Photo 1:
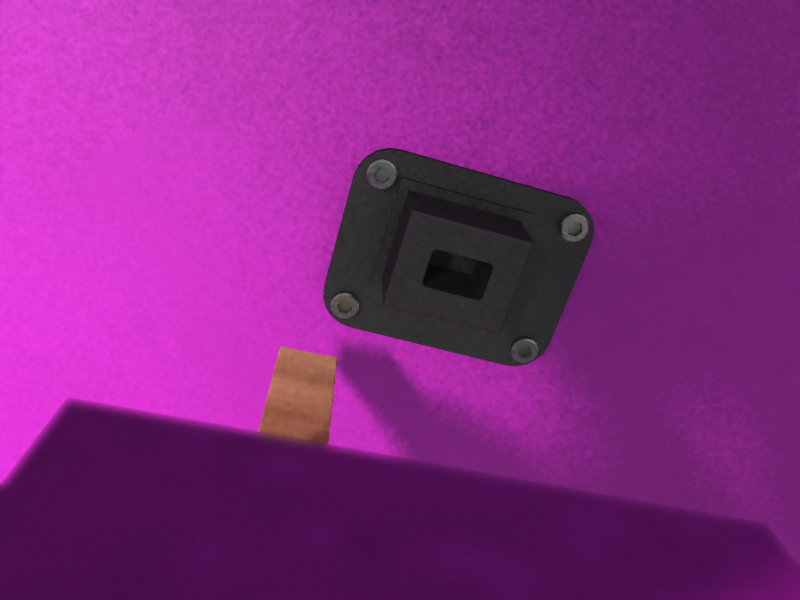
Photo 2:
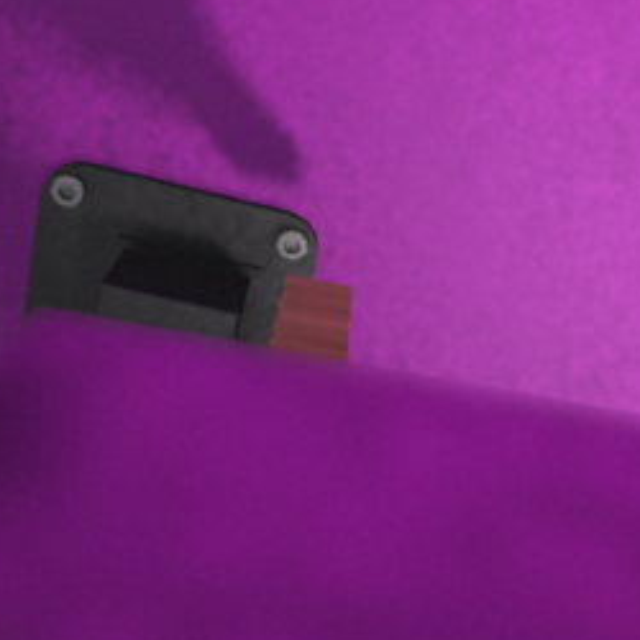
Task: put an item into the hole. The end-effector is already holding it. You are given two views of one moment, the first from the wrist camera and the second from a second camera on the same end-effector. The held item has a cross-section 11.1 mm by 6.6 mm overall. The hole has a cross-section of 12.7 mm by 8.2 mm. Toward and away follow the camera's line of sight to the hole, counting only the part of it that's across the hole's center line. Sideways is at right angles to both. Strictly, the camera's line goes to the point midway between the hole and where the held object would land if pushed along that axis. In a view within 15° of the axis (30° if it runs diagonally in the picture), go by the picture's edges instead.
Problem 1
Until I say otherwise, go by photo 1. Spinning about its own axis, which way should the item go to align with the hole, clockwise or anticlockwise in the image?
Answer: It should go clockwise.
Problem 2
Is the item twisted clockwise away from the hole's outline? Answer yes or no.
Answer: No
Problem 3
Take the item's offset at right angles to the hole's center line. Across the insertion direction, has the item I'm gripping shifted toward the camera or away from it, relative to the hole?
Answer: It has shifted away from the camera.
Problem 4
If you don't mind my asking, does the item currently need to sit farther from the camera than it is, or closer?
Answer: closer
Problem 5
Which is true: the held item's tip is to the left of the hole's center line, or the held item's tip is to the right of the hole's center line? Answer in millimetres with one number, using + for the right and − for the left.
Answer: -30
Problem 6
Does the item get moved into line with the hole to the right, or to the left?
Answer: right
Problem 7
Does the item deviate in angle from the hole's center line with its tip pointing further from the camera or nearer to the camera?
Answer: Nearer
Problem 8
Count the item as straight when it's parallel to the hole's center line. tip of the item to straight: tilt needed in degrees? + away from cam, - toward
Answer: +2°
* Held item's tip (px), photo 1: [305, 366]
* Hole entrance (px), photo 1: [457, 275]
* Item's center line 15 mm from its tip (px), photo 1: [297, 410]
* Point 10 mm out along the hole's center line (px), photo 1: [463, 295]
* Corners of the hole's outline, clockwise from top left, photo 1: [433, 248], [494, 264], [481, 301], [420, 285]
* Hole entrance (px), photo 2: [160, 347]
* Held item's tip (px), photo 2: [316, 297]
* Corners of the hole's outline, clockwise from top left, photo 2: [129, 321], [199, 336], [191, 373], [122, 359]
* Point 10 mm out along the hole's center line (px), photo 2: [146, 378]
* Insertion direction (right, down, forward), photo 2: [-0.04, -0.37, 0.93]
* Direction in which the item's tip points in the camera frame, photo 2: [-0.05, -0.34, 0.94]
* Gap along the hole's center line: 10 mm
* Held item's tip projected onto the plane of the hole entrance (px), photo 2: [320, 272]
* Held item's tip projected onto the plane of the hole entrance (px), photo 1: [309, 343]
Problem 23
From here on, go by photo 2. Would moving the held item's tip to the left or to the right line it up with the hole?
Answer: Left
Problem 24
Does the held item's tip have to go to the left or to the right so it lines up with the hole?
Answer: Left
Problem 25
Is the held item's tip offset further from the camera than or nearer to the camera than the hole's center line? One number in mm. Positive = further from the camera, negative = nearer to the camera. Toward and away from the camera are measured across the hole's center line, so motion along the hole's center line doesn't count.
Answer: -24
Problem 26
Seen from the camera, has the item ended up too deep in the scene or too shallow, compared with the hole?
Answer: Too shallow
